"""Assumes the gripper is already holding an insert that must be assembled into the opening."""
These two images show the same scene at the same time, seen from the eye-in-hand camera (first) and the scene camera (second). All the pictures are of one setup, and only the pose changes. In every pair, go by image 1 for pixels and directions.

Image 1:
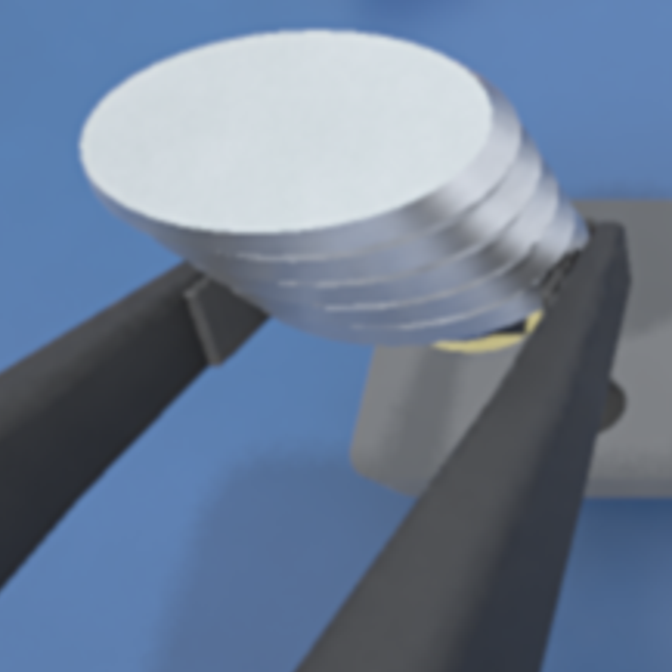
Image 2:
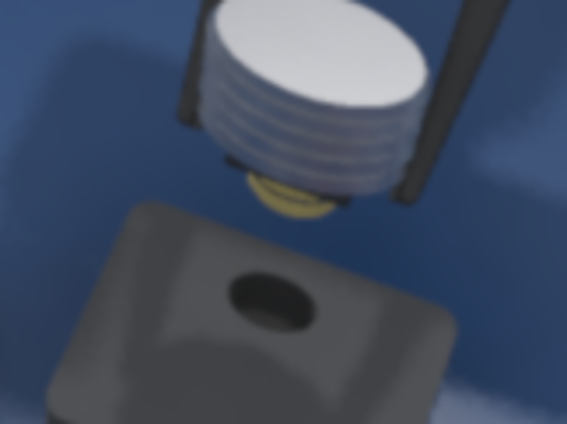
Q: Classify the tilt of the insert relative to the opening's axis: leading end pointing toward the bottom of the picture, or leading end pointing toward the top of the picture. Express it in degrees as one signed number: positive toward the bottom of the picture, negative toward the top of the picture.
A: 0

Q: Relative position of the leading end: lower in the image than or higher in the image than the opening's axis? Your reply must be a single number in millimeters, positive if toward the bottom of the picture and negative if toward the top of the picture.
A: 0.0
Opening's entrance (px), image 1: (572, 404)

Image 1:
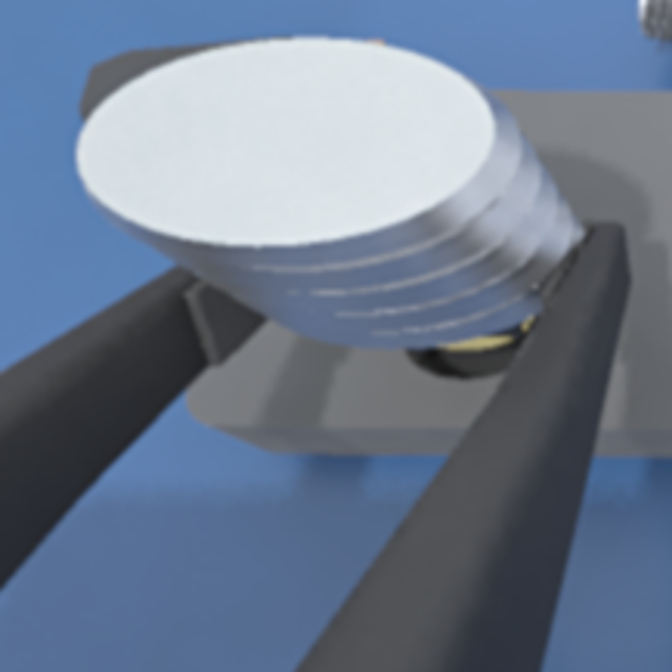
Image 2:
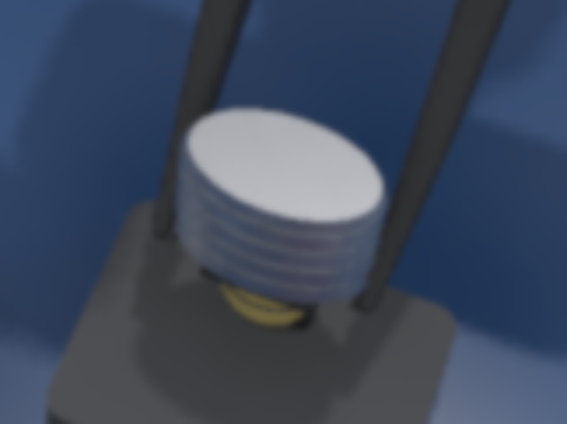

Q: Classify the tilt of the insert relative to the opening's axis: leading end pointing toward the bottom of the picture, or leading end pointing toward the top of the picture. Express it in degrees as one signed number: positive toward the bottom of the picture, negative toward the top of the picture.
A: -2

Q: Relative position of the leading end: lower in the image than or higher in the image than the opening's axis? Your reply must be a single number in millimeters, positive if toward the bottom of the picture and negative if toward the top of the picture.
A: -2.1
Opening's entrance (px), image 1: (472, 335)

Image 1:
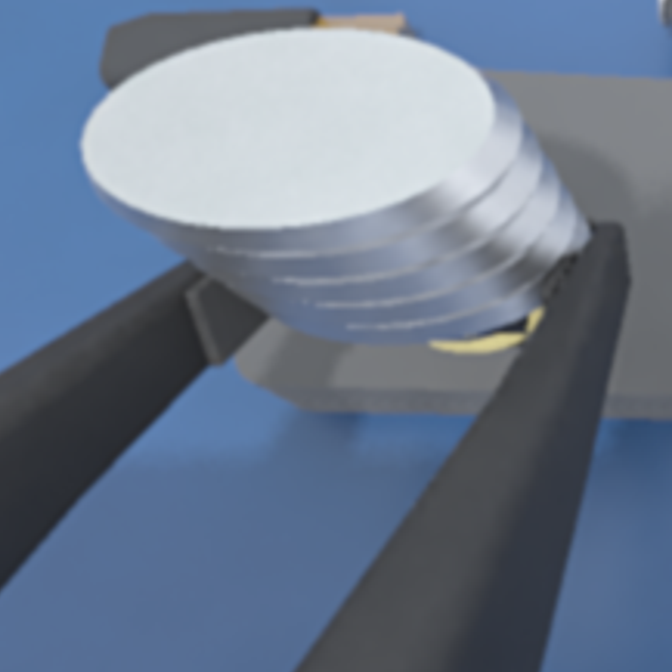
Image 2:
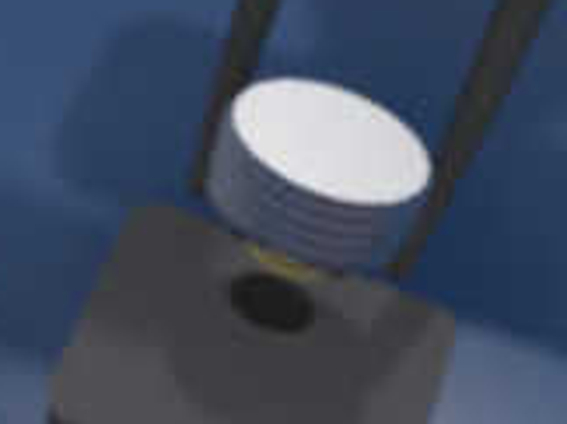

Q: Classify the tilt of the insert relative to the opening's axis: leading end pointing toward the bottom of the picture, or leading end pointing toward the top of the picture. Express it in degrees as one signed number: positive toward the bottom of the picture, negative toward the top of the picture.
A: 3

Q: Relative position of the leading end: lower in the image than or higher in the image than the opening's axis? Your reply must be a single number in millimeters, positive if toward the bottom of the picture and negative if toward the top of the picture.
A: 5.8
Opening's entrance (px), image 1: (511, 305)
